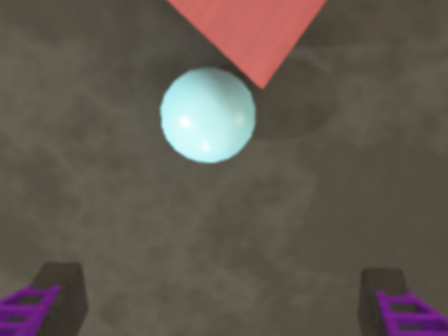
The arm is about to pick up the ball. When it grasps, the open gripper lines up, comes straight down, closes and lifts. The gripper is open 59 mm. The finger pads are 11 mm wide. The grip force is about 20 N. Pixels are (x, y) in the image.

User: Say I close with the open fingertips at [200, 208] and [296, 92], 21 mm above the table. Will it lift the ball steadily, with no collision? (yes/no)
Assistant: no
